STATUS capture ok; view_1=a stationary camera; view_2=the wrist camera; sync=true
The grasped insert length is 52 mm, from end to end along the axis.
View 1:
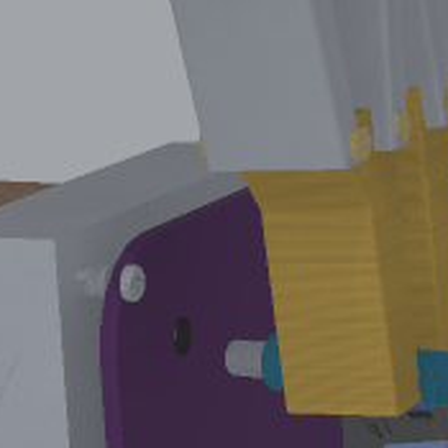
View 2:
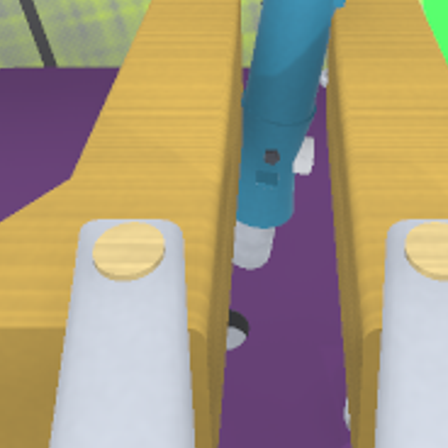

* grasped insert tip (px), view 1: (234, 357)
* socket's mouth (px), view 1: (182, 336)
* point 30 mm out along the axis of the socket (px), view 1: (359, 346)
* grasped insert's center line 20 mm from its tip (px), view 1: (343, 368)
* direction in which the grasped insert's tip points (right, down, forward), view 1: [-0.76, 0.06, 0.65]
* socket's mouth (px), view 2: (224, 329)
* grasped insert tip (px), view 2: (247, 252)
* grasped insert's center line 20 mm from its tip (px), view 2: (275, 118)
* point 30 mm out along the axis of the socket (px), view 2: (217, 127)
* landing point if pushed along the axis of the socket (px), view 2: (248, 316)
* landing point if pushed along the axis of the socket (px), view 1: (175, 353)

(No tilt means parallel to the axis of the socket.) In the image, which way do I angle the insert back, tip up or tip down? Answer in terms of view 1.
Tip down

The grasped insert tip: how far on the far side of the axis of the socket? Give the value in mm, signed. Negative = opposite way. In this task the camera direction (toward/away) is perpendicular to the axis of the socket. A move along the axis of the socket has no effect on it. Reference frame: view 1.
-2.4

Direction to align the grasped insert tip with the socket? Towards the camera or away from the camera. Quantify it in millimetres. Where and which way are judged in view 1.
2.4 mm away

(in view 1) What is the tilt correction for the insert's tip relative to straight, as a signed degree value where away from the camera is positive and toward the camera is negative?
-10°

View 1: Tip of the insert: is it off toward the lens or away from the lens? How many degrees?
Away from the lens, 10°

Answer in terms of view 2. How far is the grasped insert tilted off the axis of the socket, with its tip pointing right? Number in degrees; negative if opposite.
-10

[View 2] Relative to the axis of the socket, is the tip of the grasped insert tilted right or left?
left

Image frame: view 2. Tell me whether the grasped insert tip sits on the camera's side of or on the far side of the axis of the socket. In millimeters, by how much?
1.8 mm to the far side
